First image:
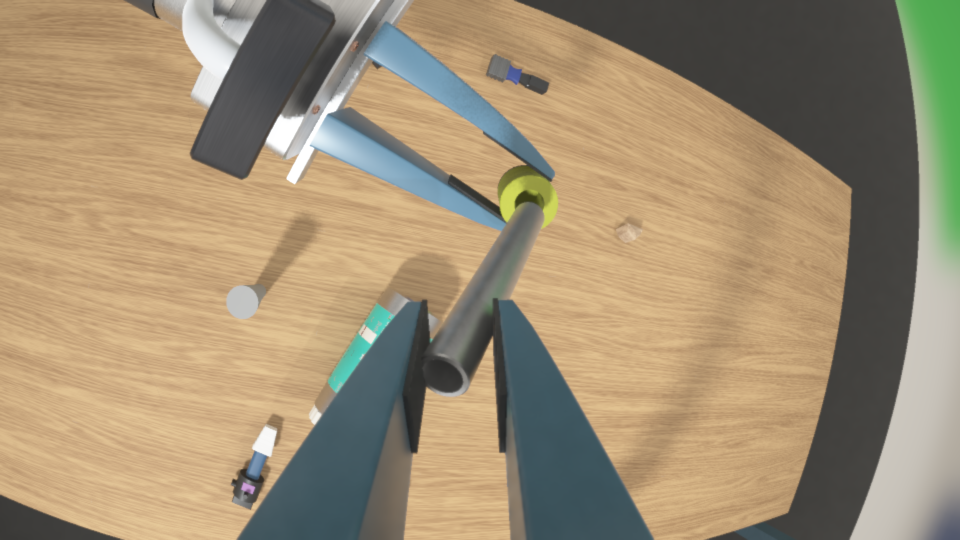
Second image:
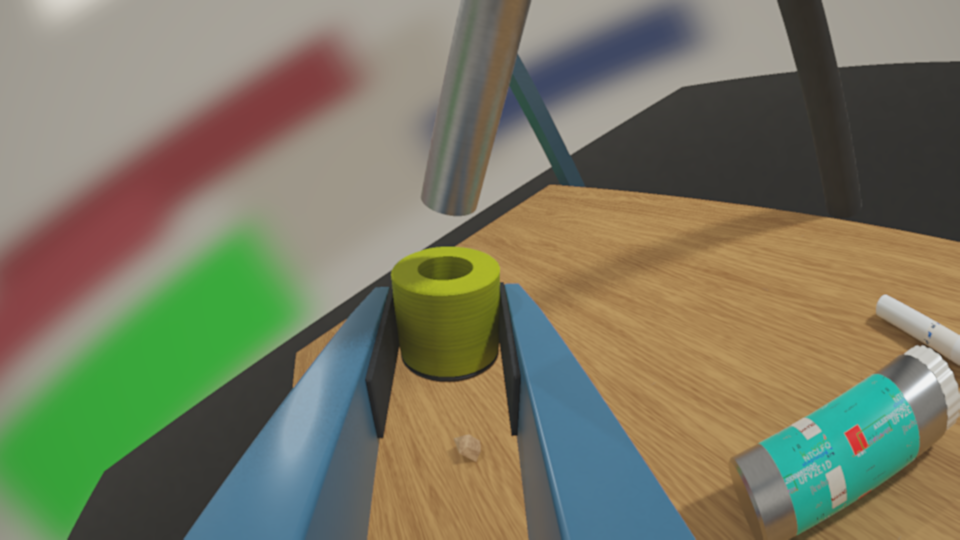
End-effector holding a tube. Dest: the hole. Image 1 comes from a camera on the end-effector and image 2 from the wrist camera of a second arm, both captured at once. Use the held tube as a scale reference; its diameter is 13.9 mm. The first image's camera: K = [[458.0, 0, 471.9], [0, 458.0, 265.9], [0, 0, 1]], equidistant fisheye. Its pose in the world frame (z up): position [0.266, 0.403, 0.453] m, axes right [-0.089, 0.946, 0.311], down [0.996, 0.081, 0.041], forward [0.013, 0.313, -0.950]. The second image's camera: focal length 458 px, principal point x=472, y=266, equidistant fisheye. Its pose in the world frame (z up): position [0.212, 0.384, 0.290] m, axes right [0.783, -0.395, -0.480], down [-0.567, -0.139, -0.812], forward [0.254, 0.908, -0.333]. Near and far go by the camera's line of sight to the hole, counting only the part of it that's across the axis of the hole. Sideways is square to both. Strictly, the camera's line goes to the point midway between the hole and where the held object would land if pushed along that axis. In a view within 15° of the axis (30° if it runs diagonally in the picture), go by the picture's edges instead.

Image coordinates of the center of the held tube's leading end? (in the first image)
x=529, y=216

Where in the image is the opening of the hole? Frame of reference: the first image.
x=529, y=204

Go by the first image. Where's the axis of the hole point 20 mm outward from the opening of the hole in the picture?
x=534, y=216

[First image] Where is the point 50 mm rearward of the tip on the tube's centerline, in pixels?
x=501, y=267

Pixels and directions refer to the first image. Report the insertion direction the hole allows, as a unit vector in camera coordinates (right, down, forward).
[0.00, -0.40, 0.92]

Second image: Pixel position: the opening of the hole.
x=445, y=267

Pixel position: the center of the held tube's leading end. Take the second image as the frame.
x=449, y=200

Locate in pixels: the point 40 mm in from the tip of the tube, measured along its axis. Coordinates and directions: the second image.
x=486, y=37

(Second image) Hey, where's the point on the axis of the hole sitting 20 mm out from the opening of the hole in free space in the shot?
x=441, y=193

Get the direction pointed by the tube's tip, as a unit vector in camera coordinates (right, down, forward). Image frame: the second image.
[-0.22, 0.78, 0.59]

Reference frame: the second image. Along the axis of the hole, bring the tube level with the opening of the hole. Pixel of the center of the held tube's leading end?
x=451, y=270

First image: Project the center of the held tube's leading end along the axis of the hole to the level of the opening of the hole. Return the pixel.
x=524, y=205

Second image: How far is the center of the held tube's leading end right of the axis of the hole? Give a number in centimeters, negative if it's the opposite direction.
0.17

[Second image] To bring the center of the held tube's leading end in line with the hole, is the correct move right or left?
left

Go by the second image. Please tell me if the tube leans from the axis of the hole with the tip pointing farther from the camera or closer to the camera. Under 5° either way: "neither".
farther

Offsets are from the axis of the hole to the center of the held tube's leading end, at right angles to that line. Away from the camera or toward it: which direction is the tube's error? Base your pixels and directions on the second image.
Toward the camera.

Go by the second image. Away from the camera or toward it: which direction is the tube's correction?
Away from the camera.

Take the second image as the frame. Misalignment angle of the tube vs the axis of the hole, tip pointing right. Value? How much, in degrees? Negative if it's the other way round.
-13
